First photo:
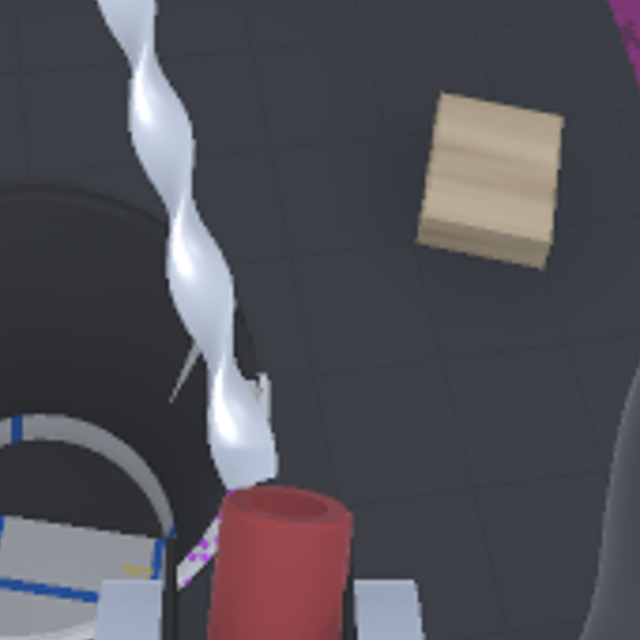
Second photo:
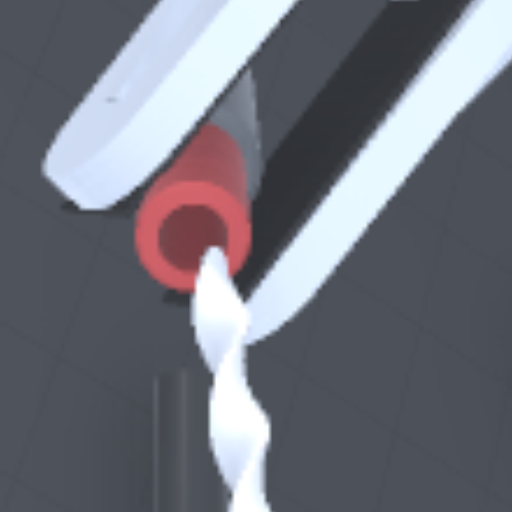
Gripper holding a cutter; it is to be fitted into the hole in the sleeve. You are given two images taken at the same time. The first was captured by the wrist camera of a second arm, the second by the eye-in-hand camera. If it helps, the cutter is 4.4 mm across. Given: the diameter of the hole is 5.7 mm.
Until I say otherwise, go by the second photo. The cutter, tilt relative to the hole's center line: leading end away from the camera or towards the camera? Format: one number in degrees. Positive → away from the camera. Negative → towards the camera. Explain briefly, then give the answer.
Leading end at [214, 266]
20 mm back along its center line: [245, 464]
If it were straight, that would be at [218, 361]
The difference has a component of 114.8 px away from the camera
At about 13.47 px/mm, that's 114.8 / 13.47 = 8.5 mm
Its tail end leans asin(8.5 / 20) = 25° that way, so its leading end points towards the camera
Answer: -25

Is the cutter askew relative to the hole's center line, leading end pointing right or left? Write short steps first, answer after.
Leading end at [214, 266]
20 mm back along its center line: [245, 464]
If it were straight, that would be at [218, 361]
The difference has a component of 25.1 px right
At about 14.18 px/mm, that's 25.1 / 14.18 = 1.8 mm
Its tail end leans asin(1.8 / 20) = 5° that way, so its leading end points left
Answer: left

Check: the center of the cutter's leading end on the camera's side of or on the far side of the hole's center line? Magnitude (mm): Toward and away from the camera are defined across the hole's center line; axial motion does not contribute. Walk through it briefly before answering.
The second photo: leading end at [214, 266], hole at [193, 238]
The first photo: leading end at [252, 483], hole at [287, 504]
Let g be the gap along the axis, d the offset away from the second photo's camera, and s the offset to the right in the second photo
s ≈ 1.6 mm
In the second photo it looks 2.2 mm out along the axis: 0.32 g + 0.95 d - 0.01 s = 2.2
In the first photo it looks 1.0 mm out along the axis: 0.96 g + 0.17 d - 0.2 s = 1.0
Solving: g = 1.0 mm, d = 2.0 mm
Answer: 2.0 mm to the far side
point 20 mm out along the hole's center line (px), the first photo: [318, 207]
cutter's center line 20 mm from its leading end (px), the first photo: [178, 196]
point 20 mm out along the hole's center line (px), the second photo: [194, 329]
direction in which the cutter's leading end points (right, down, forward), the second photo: [-0.15, -0.56, 0.82]
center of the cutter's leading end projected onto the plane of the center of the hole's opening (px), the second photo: [214, 262]
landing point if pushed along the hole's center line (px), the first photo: [250, 498]

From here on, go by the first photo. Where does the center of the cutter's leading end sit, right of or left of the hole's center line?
left

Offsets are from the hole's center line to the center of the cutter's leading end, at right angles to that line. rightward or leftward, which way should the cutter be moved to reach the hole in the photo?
rightward
